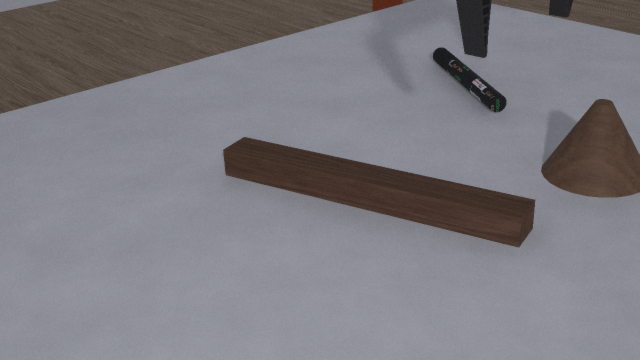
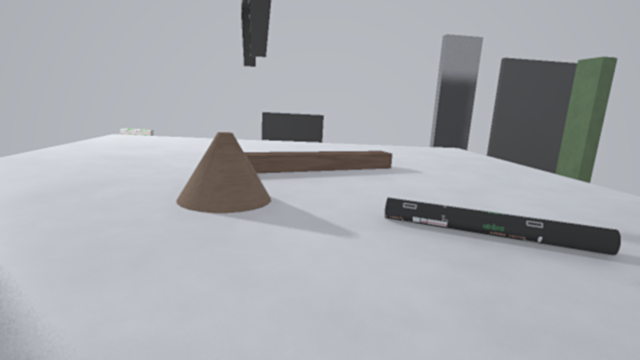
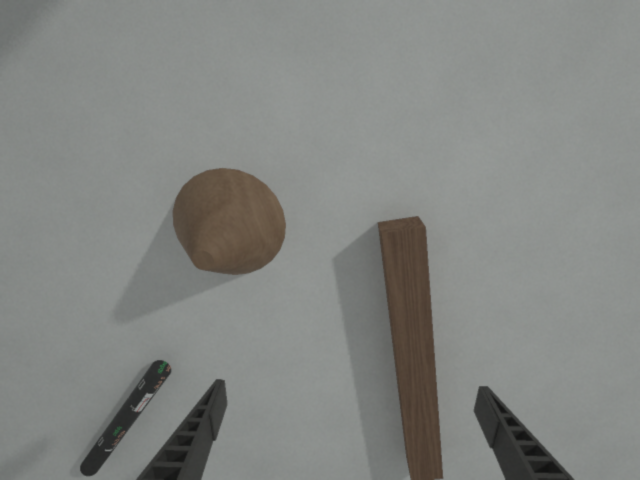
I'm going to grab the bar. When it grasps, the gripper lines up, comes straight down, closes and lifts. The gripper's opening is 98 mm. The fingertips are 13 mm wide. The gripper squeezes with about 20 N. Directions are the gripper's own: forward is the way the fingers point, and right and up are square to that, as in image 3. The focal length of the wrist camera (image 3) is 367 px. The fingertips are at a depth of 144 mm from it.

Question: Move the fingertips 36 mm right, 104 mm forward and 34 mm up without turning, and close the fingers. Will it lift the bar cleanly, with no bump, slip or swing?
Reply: Yes.

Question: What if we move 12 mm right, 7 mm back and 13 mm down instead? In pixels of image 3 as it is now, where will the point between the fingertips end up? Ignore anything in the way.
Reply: [380, 435]

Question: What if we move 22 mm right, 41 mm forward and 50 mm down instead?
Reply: [383, 408]

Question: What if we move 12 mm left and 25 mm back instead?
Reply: [318, 452]
